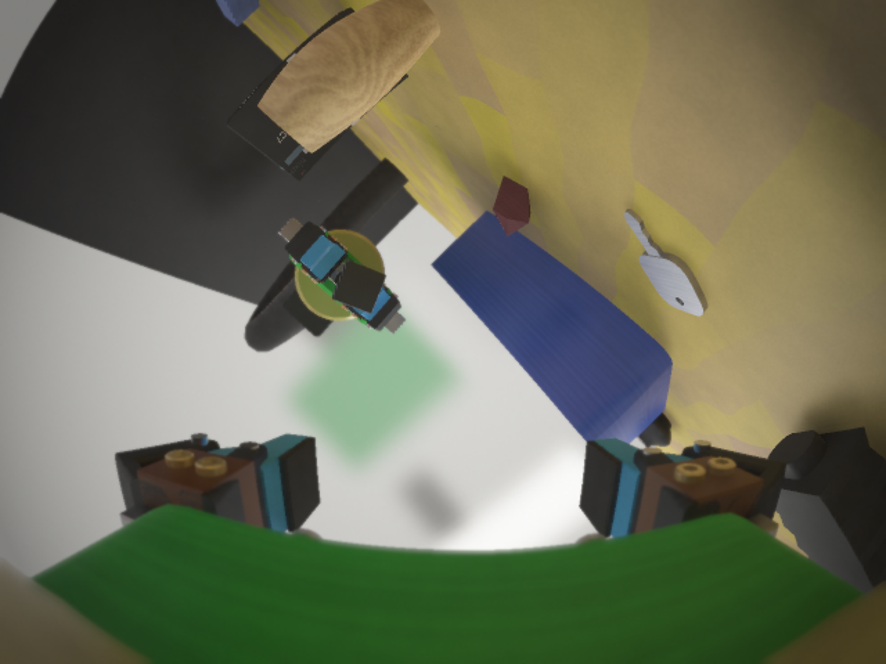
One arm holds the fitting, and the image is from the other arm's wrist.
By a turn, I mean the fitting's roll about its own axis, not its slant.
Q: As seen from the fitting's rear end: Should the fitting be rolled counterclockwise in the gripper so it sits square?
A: Yes
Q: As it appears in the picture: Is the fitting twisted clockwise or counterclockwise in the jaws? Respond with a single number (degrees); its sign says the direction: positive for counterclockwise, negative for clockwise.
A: 20
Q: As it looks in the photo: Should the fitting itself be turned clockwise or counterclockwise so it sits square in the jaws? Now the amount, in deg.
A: Clockwise, 20°
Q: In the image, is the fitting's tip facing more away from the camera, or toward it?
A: Toward
